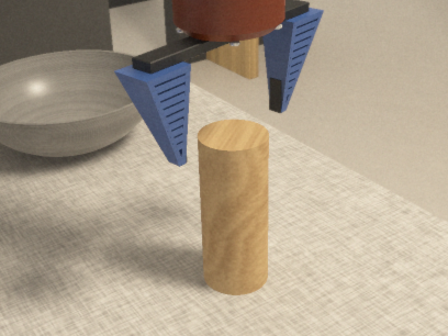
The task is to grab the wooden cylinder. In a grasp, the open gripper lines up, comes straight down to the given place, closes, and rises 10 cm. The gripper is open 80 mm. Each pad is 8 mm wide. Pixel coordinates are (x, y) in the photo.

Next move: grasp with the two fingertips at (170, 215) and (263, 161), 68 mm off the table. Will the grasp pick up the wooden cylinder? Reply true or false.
true
